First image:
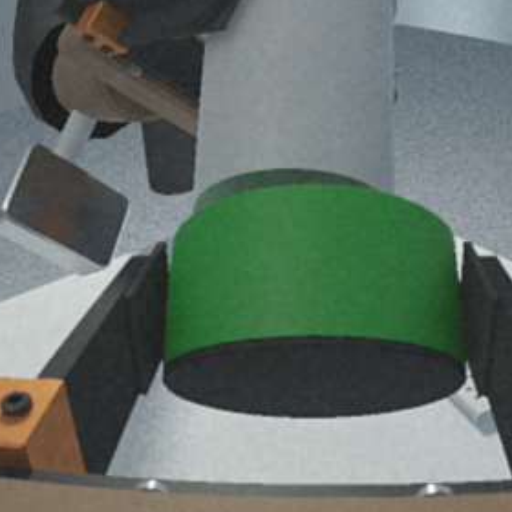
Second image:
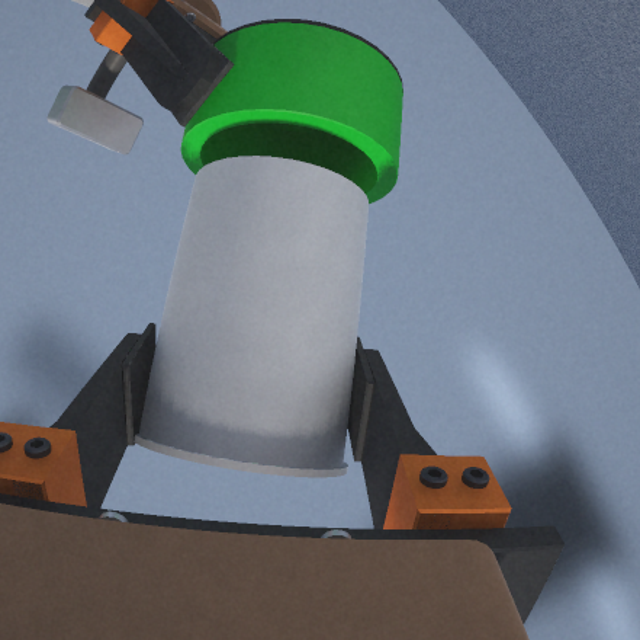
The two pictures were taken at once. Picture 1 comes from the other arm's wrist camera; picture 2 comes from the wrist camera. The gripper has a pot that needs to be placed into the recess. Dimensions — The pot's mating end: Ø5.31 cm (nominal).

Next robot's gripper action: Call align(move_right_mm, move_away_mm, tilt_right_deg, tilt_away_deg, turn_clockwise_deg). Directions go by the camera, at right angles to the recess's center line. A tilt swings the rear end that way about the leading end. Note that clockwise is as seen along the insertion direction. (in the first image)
align(5.2, -4.2, -1, 2, 0)
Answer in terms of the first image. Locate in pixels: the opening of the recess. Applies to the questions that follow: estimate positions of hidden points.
[314, 255]
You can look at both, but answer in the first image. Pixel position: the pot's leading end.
[293, 219]
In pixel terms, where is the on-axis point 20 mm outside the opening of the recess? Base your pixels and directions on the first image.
[313, 186]
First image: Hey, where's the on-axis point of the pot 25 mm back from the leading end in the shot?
[296, 139]
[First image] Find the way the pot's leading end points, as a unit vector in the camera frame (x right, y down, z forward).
[0.00, 0.92, -0.39]
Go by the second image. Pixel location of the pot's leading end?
[281, 195]
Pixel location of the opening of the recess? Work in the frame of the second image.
[288, 169]
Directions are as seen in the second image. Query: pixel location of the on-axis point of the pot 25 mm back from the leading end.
[268, 274]
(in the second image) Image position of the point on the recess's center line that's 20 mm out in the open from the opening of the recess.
[279, 226]
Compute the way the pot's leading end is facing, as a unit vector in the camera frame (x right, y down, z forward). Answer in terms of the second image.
[0.15, -0.98, 0.09]
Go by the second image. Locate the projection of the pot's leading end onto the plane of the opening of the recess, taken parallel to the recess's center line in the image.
[286, 160]
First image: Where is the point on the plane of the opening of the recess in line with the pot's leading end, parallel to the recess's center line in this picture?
[293, 262]
